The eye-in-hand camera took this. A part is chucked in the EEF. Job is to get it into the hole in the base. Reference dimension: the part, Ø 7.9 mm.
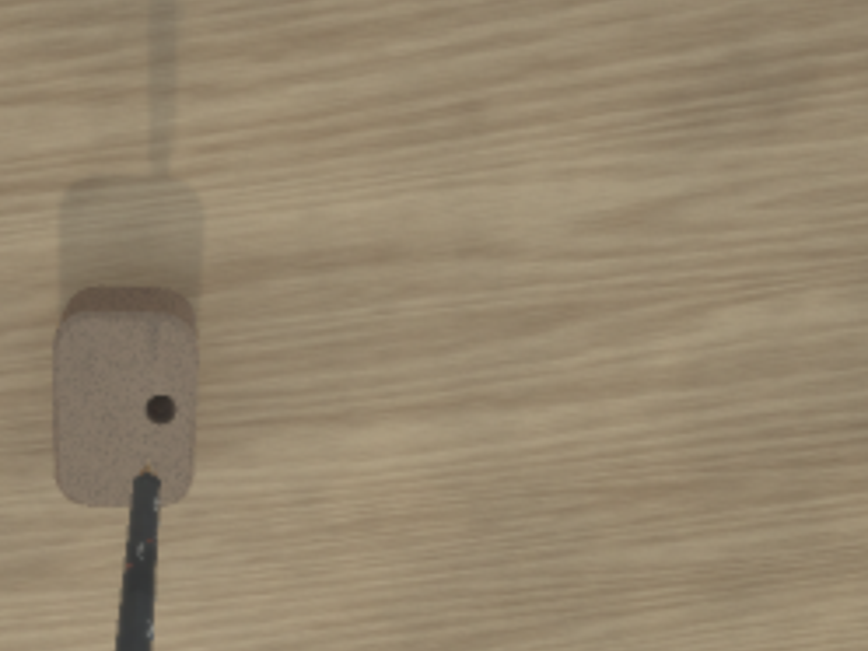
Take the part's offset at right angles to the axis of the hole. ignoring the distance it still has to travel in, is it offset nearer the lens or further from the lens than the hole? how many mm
further from the lens, 8 mm
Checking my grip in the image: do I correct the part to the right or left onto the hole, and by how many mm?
Right, 3 mm
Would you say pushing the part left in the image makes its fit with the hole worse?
Yes
